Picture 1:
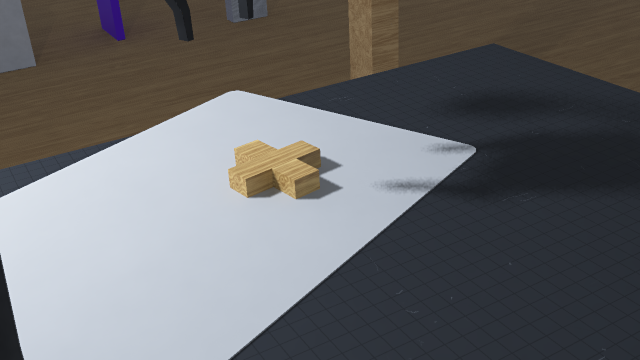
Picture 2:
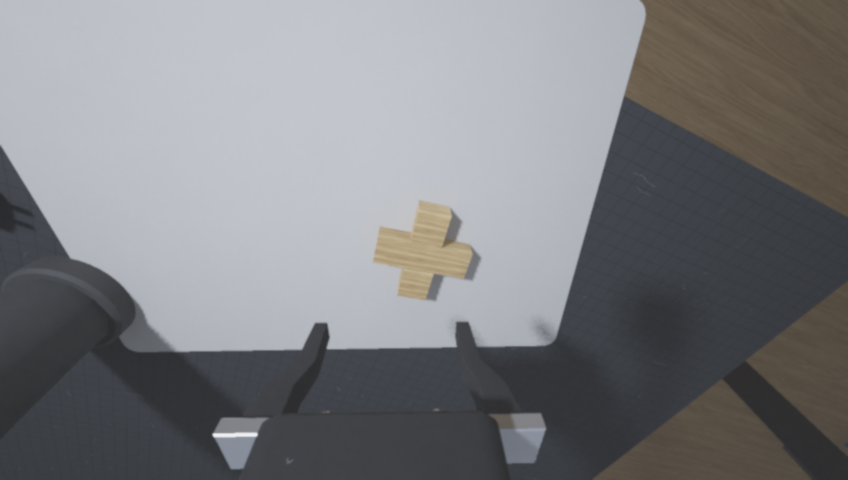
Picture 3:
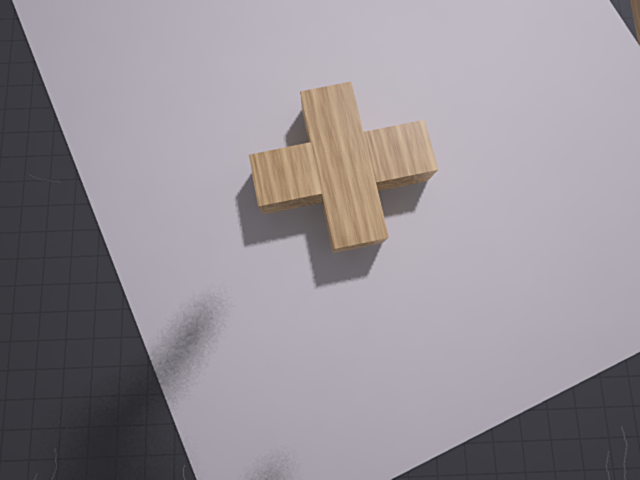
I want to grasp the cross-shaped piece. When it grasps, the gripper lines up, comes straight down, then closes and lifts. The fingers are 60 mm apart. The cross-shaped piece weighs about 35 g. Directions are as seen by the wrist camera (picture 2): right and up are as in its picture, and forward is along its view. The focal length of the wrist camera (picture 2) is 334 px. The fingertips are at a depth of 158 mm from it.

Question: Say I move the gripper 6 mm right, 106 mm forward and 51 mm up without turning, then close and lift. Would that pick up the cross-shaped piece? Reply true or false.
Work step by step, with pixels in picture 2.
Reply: Open fingertips: (374, 229) and (450, 229)
Their height above the table: 11 mm
Way in: clear.
The fingers overlap it by 6 mm from their tips.
Width at the pads: 54 mm
Once gripped, the pads press on it about 15° from head-on.
Weight: about 35 g
Center of mass: (422, 252), 23 mm horizontally from the middle of where it's gripped
The pads can hold that.
Answer: true

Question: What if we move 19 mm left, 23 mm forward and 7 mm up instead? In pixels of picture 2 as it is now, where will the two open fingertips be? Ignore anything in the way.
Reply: (306, 306) and (417, 305)

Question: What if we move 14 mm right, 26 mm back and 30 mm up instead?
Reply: (346, 273) and (496, 272)

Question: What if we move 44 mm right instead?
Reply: (421, 330) and (547, 329)

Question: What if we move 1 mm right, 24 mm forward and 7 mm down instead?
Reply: (343, 331) and (453, 330)
